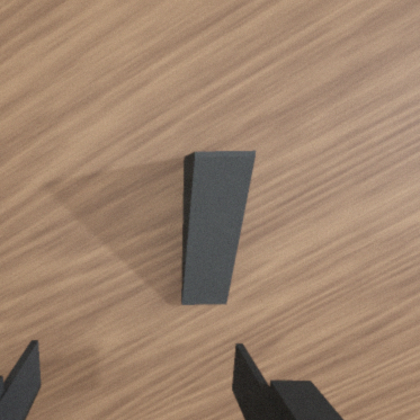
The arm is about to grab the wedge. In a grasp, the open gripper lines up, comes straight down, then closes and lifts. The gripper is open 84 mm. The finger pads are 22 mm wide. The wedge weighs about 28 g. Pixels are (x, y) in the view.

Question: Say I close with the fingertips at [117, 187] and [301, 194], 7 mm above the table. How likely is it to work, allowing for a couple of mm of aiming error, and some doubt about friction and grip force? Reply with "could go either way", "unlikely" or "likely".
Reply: likely
